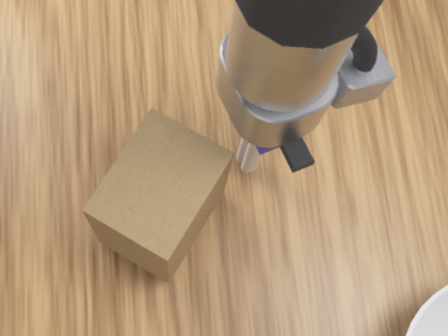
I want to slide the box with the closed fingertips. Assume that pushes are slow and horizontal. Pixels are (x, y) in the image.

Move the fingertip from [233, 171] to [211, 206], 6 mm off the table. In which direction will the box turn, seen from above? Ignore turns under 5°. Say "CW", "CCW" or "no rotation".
CW
